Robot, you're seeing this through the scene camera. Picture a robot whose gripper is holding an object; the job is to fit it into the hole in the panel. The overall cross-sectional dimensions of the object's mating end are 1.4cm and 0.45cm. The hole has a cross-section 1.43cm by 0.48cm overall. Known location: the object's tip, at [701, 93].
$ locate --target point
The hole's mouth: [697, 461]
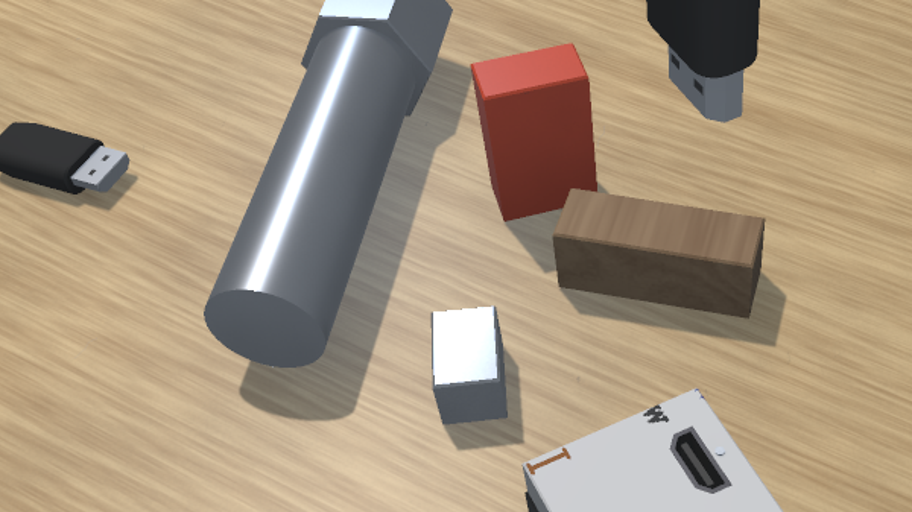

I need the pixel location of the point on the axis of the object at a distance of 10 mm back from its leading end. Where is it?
[701, 31]
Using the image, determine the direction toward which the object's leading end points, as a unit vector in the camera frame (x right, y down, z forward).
[0.01, 0.57, 0.82]
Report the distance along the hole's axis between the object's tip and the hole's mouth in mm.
89 mm
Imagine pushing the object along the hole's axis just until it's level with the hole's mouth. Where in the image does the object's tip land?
[694, 457]
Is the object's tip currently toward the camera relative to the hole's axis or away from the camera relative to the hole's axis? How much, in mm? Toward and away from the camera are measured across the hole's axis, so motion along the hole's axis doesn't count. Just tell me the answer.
Away, 1 mm
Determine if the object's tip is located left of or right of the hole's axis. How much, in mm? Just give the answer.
Left, 1 mm
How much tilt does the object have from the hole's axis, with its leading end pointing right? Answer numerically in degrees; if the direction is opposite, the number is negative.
1
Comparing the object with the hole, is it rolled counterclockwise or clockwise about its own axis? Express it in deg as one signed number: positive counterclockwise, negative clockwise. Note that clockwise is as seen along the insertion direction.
2
